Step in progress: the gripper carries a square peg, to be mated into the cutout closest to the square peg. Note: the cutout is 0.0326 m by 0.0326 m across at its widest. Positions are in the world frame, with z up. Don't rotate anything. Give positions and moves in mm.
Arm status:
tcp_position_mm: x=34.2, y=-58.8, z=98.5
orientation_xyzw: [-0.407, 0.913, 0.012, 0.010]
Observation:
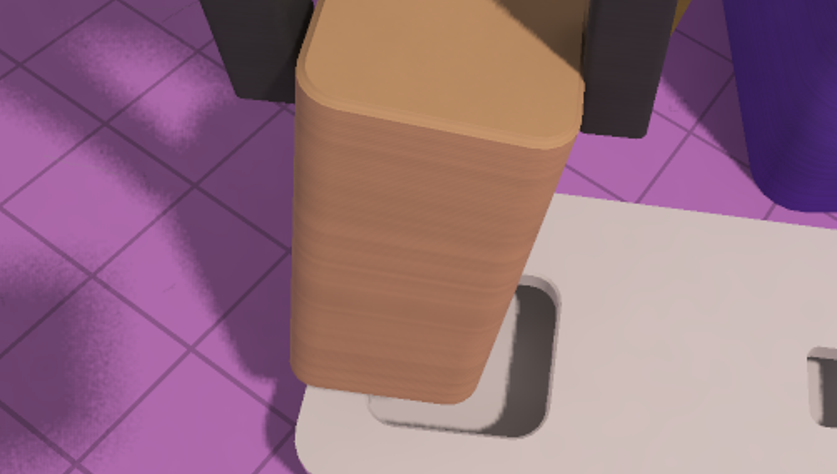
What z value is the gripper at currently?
98.5
